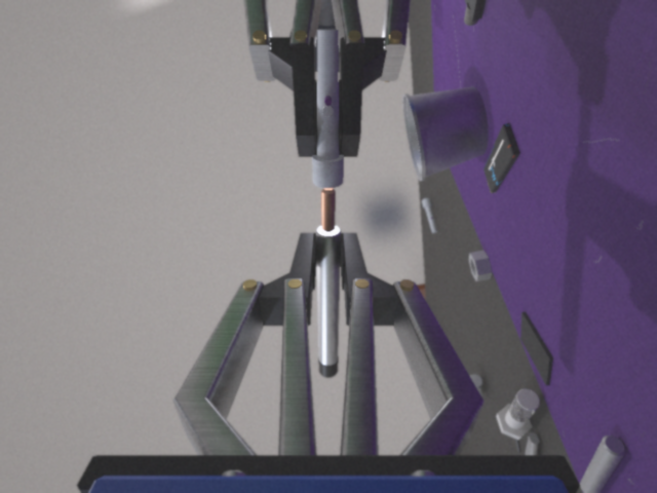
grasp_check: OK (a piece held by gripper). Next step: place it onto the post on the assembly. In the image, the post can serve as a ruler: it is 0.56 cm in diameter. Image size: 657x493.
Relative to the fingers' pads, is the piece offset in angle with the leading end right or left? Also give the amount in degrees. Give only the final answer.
0°
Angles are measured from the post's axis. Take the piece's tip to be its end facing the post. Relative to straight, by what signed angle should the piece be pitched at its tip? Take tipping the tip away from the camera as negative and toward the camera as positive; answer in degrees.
+3°
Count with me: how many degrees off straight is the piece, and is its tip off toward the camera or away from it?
3 degrees, away from the camera.
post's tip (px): (328, 188)
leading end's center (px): (328, 182)
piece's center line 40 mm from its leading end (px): (327, 64)
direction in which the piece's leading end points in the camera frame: [0.00, 0.82, 0.57]
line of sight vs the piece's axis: 65°
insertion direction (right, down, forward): [0.00, 0.84, 0.54]
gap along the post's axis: 3.0 mm
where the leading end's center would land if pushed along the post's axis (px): (328, 189)
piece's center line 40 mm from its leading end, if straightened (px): (328, 63)
